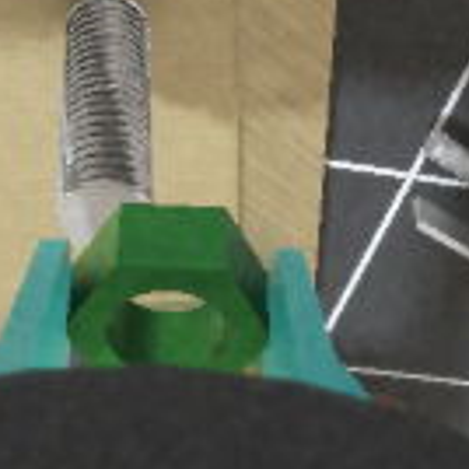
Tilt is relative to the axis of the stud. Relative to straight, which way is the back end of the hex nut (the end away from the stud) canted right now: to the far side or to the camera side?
Camera side

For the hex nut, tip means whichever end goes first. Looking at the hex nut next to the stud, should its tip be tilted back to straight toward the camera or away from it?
Its tip should be tilted back toward the camera.

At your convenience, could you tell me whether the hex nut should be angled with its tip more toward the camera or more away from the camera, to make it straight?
Toward

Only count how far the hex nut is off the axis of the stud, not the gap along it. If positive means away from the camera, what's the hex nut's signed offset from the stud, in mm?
-3.4 mm

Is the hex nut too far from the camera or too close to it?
Too close to the camera, by 3.4 mm.

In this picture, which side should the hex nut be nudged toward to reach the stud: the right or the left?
It should be nudged toward the left.

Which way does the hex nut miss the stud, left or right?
right

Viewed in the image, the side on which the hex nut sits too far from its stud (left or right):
Right

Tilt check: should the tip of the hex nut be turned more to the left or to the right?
left
